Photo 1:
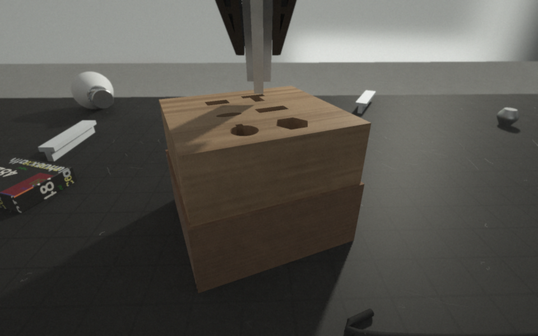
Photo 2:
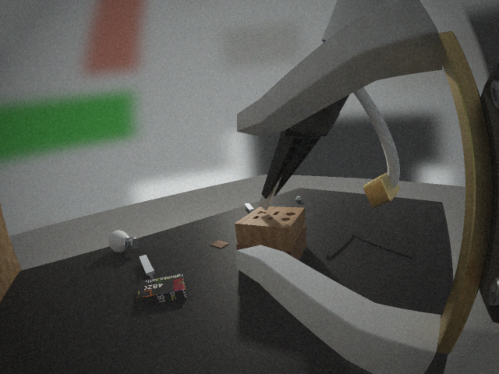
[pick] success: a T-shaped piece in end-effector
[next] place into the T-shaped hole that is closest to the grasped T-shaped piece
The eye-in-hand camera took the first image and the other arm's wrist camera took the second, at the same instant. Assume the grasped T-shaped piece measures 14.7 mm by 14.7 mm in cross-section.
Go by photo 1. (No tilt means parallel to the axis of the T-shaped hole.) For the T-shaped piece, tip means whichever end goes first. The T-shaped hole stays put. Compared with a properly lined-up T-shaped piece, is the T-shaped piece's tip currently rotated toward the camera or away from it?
The tip is rotated 33° away from the camera.
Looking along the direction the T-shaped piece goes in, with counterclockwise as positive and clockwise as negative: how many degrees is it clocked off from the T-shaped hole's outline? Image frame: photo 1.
-23°
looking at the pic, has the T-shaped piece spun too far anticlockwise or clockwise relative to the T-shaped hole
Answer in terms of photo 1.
clockwise
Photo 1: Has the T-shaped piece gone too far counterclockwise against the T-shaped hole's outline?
No
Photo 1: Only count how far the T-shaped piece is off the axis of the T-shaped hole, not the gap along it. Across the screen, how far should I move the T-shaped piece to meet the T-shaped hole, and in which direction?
2.1 mm to the left
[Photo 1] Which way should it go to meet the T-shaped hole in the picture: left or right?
Left
